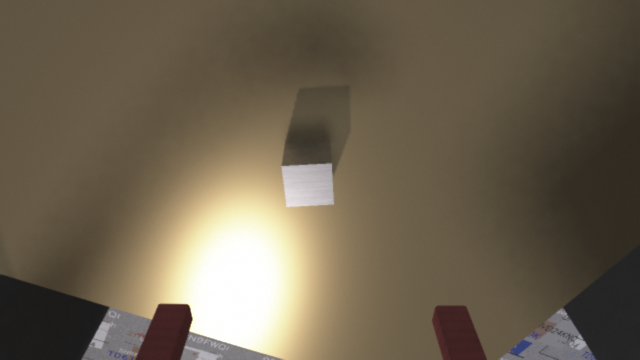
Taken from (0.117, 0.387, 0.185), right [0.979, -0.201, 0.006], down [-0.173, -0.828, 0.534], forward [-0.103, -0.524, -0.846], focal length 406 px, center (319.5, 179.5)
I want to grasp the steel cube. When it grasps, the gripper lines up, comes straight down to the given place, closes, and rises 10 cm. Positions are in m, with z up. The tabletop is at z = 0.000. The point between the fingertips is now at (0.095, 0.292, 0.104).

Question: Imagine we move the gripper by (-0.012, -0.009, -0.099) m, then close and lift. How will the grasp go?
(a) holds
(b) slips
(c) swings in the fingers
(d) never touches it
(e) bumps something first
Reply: a

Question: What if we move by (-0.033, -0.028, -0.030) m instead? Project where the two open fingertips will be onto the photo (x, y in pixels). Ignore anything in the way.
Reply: (160, 308) and (337, 309)

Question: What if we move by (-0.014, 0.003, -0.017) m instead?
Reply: (162, 268) and (377, 270)
